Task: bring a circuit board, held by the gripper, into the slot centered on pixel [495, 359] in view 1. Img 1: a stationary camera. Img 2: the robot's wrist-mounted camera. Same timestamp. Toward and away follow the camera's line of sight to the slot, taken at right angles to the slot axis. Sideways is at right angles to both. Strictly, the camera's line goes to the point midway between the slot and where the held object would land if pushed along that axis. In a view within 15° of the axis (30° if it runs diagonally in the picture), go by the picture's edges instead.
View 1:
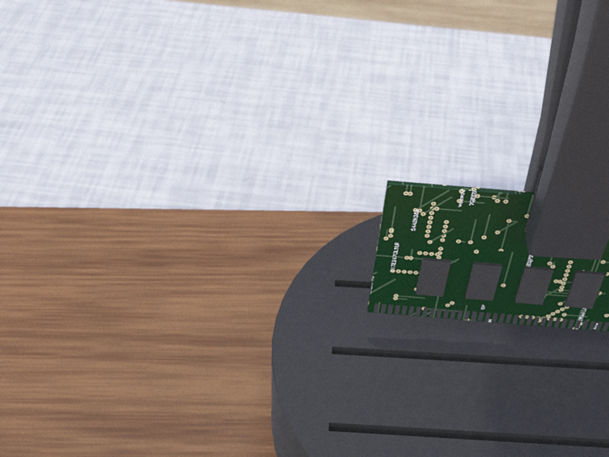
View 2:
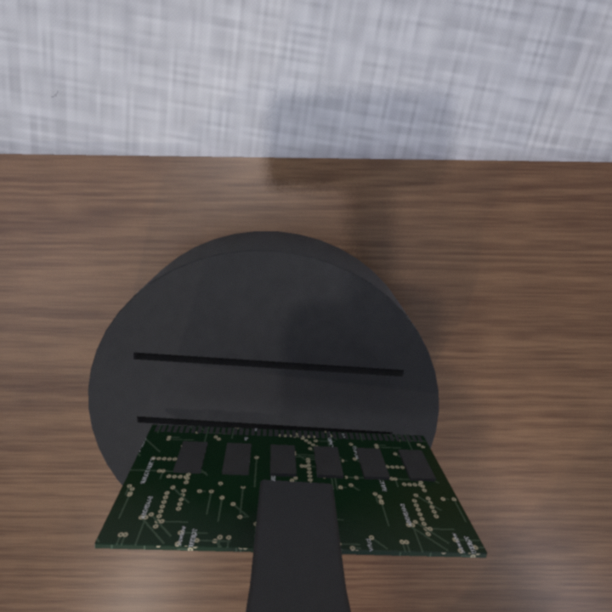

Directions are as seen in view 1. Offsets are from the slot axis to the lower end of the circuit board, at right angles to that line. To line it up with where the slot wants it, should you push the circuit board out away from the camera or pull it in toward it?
Pull in
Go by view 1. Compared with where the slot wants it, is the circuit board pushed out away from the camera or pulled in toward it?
Pushed out
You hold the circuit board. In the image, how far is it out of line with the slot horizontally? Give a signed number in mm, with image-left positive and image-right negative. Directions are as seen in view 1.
-7 mm
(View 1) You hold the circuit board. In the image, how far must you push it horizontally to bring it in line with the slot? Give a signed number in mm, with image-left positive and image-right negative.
+7 mm
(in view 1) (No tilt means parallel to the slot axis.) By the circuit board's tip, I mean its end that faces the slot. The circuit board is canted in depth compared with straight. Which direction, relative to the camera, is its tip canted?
Toward the camera
